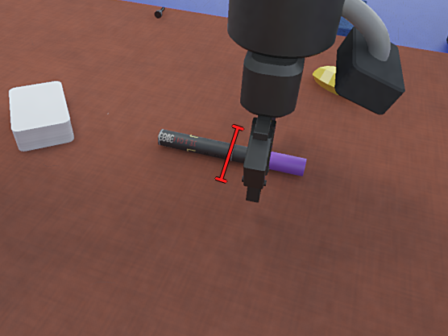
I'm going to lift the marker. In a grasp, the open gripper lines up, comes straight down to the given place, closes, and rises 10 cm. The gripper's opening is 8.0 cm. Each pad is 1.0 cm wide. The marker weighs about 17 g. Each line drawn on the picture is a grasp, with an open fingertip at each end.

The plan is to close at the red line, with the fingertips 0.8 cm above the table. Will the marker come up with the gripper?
Yes.
